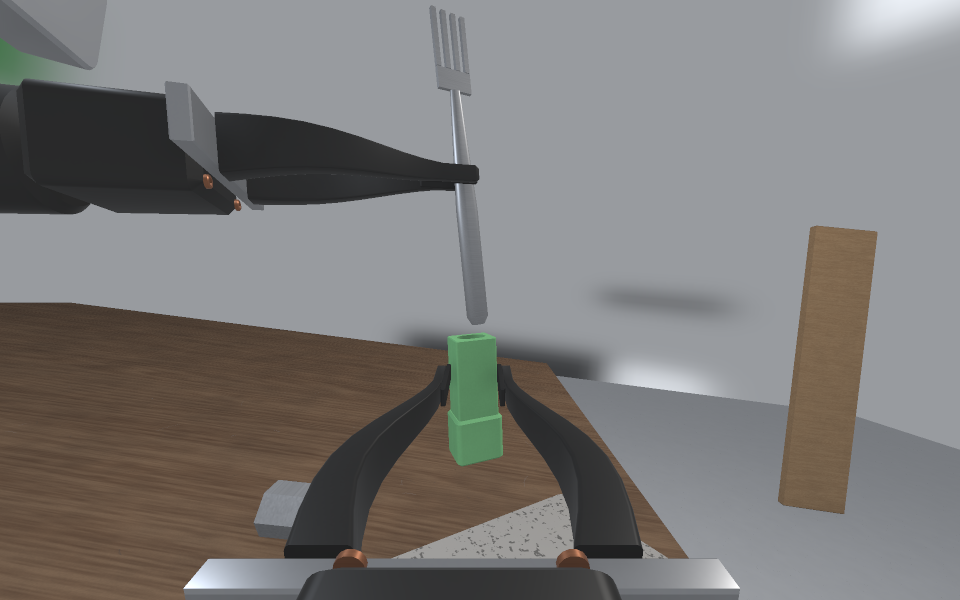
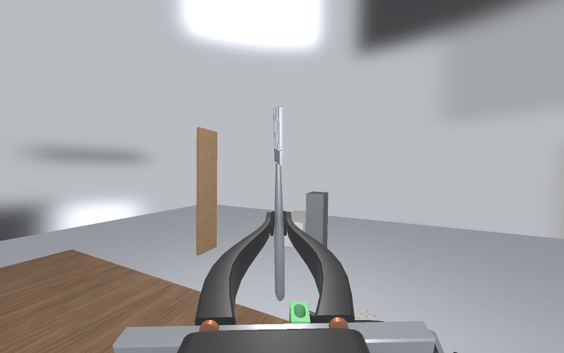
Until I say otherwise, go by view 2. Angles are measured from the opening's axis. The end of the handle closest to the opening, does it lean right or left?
It leans right.
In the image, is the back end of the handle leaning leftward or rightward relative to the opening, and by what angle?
Leftward, 2°
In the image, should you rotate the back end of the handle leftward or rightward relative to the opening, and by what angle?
Rightward, 2°
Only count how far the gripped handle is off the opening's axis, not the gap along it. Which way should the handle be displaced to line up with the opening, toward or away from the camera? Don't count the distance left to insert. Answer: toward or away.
toward
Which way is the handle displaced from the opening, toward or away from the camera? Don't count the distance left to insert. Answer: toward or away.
away
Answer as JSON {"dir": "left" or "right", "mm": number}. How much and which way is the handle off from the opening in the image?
{"dir": "left", "mm": 17.1}
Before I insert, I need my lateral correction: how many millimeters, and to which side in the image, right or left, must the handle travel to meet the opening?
17.1 mm, right
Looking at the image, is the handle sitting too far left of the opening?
Yes
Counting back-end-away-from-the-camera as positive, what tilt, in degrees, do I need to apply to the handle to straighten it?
3 degrees
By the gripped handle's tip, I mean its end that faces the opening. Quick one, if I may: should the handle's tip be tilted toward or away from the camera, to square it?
Toward
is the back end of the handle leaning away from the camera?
no
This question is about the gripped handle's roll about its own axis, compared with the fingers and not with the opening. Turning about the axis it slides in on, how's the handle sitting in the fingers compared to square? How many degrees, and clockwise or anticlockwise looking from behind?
13 degrees anticlockwise
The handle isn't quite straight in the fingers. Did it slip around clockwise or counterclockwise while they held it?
It slipped around counterclockwise, 13 degrees.
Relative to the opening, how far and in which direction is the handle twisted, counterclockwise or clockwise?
It's twisted 13° counterclockwise.
